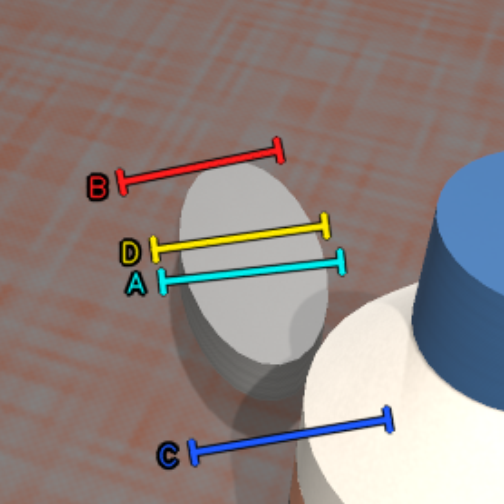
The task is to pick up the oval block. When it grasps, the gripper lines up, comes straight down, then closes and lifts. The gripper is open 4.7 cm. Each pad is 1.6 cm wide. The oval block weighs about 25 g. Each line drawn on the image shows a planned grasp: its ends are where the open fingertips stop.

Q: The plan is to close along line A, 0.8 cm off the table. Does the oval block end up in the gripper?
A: Yes
